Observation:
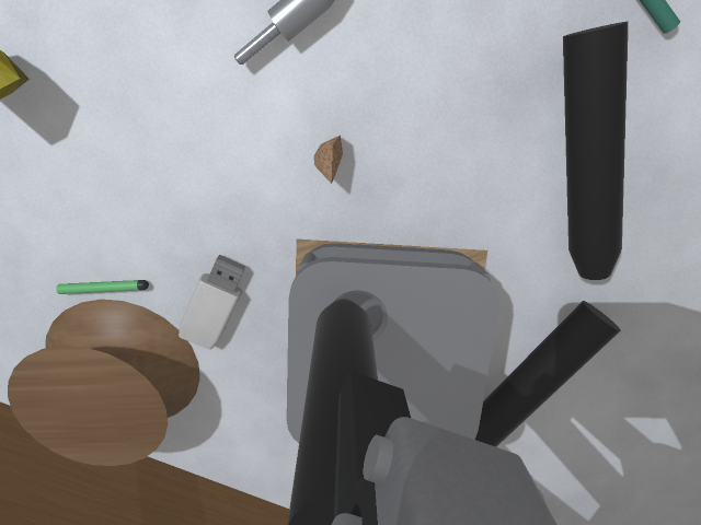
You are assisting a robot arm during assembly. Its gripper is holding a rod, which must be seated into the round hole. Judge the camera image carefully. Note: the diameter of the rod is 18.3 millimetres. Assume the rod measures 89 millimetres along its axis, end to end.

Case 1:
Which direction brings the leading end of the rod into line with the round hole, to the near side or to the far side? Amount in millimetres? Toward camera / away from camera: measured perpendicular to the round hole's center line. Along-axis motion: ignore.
Far side, 4.8 mm

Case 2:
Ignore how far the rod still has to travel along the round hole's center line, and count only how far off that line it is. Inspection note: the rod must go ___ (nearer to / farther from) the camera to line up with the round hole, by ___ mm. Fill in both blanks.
Farther from, 4.8 mm

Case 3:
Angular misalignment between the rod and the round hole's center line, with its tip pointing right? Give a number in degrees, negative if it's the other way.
-1

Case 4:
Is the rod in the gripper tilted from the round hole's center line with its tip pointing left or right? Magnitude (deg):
Left, 1 degree

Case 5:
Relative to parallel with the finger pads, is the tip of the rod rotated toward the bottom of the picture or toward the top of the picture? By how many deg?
0 degrees

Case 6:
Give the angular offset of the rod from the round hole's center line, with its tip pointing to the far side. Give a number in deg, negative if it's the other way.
0

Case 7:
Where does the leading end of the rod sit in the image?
x=343, y=313

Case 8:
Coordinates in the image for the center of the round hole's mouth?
x=357, y=318

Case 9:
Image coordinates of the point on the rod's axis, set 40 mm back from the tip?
x=343, y=374

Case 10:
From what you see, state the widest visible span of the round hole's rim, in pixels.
51 px

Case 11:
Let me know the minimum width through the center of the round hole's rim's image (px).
46 px

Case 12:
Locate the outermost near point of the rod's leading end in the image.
x=344, y=298

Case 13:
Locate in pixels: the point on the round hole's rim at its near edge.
x=358, y=294

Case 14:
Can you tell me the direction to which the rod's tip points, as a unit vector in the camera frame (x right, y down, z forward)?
[-0.01, -0.30, 0.95]

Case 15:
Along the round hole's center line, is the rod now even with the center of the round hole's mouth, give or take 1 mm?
No

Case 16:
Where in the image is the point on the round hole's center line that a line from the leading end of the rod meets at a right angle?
x=357, y=326

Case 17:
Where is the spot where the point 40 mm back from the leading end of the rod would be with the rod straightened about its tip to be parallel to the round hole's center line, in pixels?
x=340, y=374

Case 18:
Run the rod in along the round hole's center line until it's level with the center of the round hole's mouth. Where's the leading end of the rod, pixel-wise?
x=344, y=306
